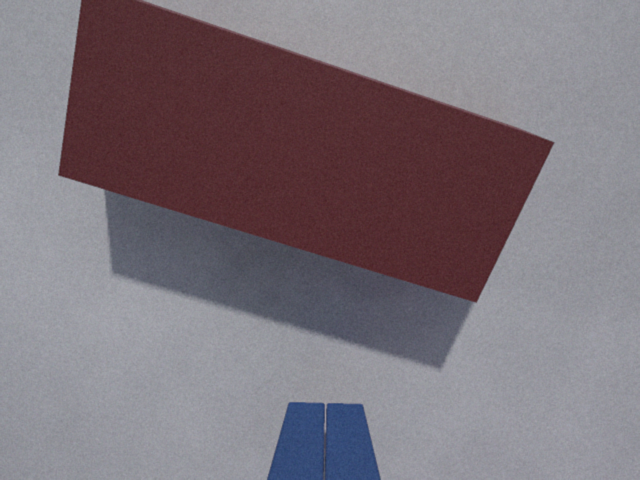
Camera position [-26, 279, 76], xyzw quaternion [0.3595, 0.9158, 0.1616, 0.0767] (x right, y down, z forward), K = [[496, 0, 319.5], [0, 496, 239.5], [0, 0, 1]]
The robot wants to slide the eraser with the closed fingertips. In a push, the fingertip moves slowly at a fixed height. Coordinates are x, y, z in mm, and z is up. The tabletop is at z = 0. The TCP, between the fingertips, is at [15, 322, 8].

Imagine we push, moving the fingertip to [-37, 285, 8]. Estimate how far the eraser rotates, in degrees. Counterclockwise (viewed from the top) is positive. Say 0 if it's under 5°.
58

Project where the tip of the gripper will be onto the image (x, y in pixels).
[427, 32]

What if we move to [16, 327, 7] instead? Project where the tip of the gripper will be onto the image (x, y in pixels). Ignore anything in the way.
[338, 444]
